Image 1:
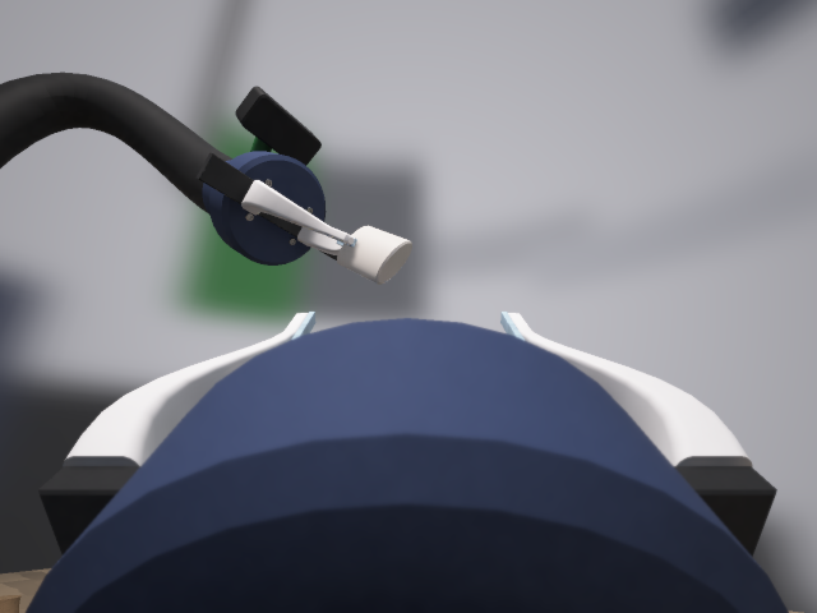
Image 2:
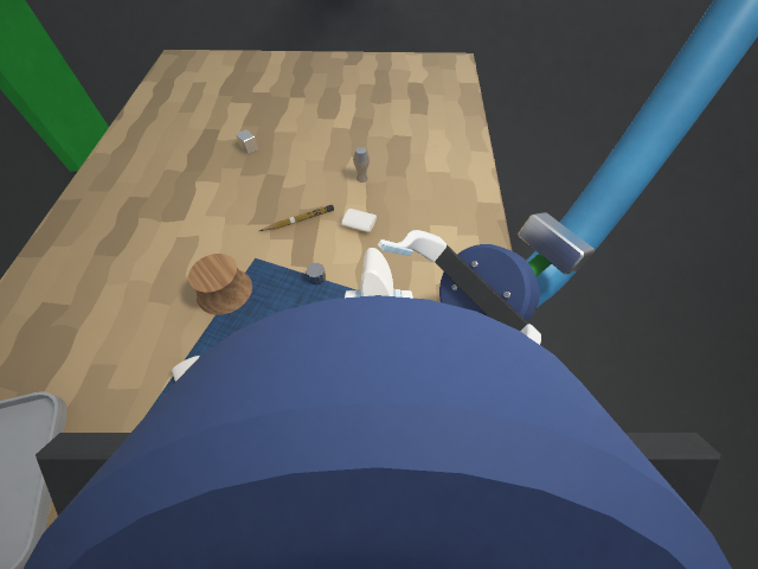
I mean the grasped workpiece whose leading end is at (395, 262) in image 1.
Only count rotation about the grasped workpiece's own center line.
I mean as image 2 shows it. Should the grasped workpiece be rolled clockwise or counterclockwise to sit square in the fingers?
Clockwise
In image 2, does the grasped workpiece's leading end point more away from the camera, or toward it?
Away
